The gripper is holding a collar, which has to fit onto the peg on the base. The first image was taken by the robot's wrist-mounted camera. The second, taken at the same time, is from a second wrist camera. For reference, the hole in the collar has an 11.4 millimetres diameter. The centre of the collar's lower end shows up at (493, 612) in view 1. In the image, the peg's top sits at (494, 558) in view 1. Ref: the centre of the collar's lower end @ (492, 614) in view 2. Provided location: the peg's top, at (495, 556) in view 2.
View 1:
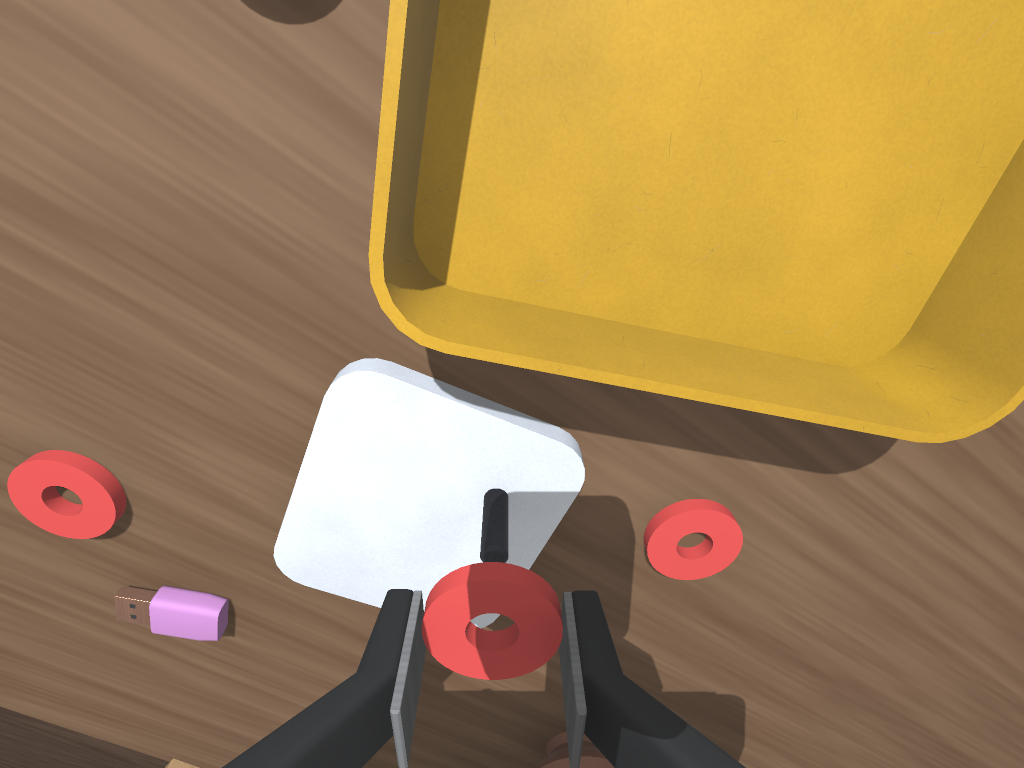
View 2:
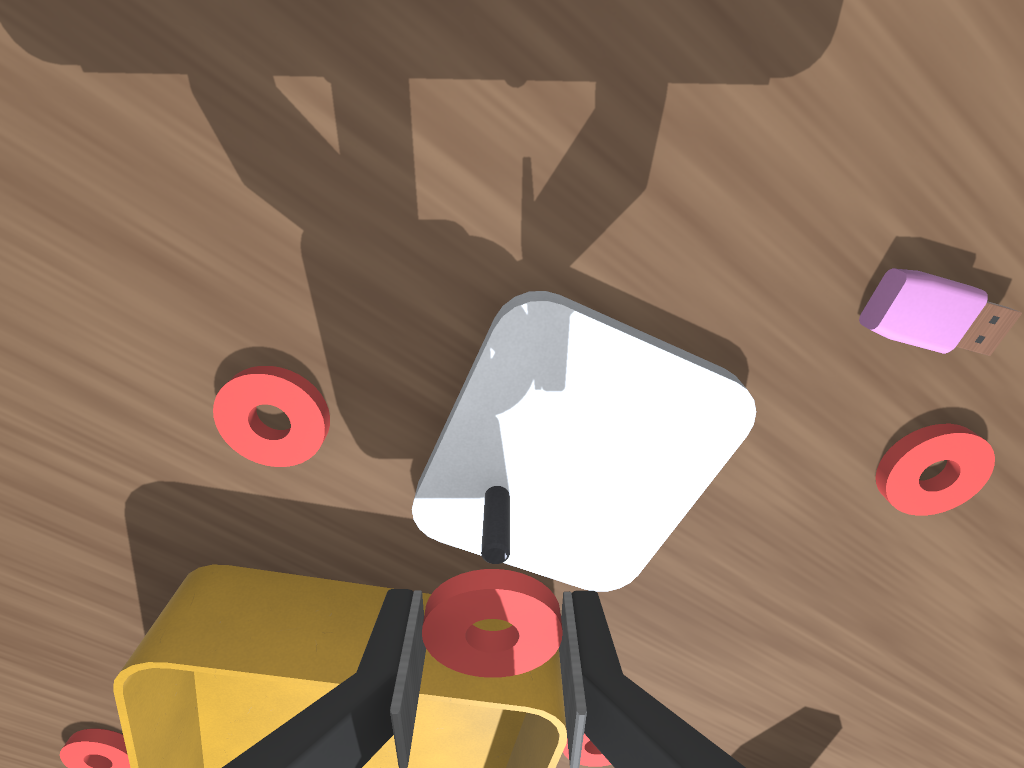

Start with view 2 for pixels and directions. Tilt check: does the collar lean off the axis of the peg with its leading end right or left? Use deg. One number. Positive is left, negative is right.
0

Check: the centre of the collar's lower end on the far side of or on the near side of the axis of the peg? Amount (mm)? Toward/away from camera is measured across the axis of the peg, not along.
0.8 mm to the far side

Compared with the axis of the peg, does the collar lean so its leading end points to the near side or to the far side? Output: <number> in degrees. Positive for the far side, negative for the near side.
-2

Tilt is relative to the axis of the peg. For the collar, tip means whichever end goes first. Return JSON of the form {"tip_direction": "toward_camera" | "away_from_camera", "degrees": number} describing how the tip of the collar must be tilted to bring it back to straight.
{"tip_direction": "away_from_camera", "degrees": 2}
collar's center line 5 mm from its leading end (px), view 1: (492, 632)
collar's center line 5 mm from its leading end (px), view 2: (492, 635)
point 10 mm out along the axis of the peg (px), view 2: (494, 589)
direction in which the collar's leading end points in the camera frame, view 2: [-0.01, -0.50, 0.87]
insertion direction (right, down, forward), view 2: [0.00, -0.46, 0.89]
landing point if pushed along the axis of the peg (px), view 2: (494, 558)
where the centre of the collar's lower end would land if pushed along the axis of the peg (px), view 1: (494, 556)
